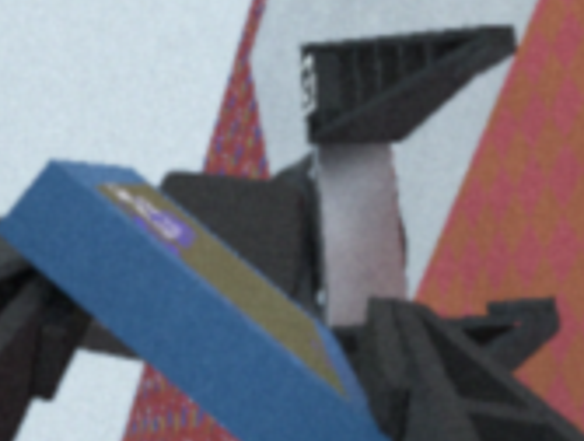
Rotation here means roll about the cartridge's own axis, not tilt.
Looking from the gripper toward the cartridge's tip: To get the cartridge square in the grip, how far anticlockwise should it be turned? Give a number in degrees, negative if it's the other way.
30
